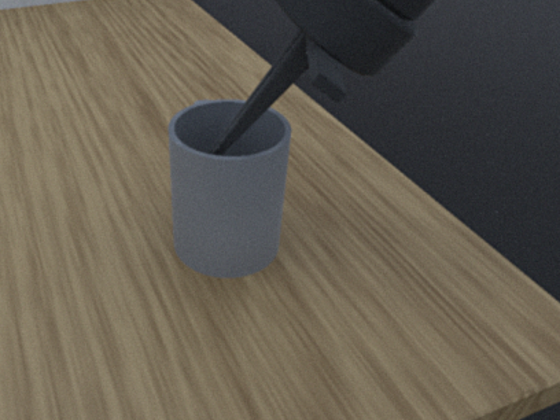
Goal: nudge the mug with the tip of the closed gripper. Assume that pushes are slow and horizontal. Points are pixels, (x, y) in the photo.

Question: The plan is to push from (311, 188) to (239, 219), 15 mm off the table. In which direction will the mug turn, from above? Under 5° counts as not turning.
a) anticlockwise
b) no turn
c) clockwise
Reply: c
